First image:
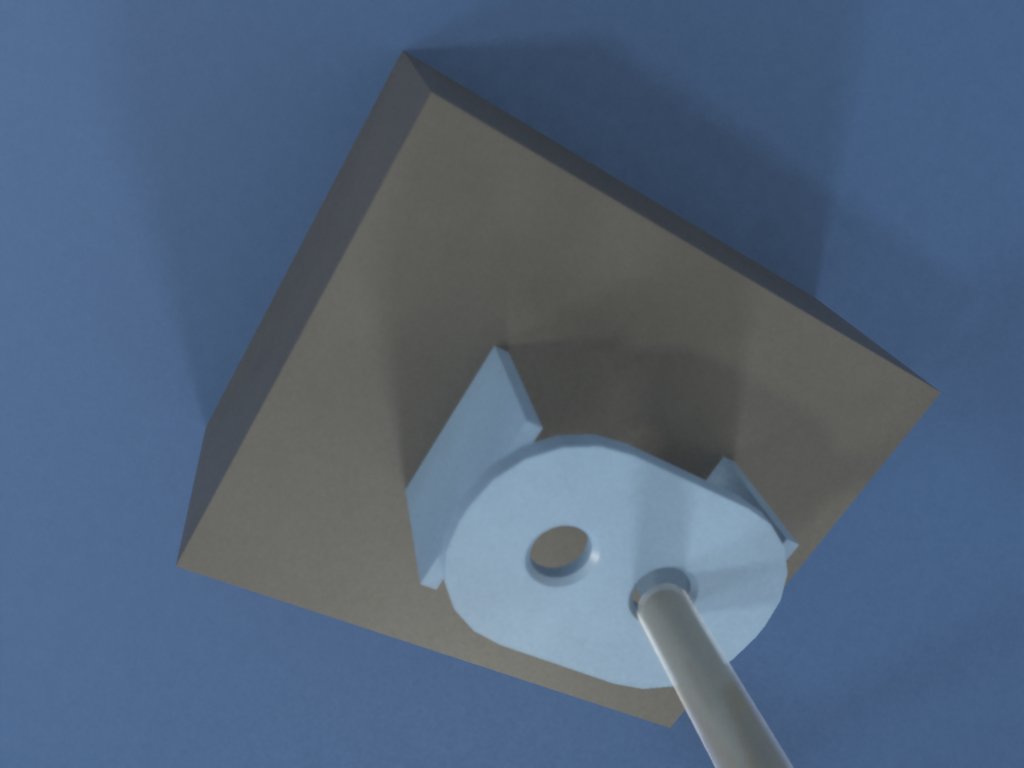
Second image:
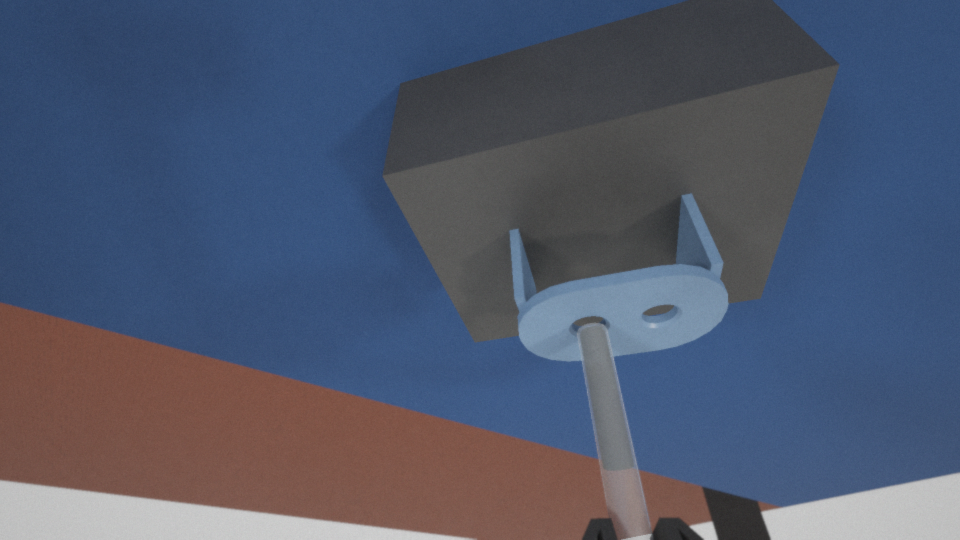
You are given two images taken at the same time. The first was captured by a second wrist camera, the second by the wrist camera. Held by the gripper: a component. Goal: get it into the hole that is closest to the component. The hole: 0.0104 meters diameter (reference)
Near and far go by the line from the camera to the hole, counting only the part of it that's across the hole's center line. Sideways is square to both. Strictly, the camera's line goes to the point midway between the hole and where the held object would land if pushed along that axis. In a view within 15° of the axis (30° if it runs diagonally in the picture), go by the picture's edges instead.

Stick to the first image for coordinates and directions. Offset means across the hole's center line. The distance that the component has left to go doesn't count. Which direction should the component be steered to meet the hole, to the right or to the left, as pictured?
It should be steered to the right.
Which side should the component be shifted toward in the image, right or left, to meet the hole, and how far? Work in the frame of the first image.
Right, 0.9 mm
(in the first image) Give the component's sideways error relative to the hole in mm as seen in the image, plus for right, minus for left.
-0.9 mm
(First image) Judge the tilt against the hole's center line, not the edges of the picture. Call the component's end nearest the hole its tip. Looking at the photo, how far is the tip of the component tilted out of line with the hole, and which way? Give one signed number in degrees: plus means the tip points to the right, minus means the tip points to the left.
-2°
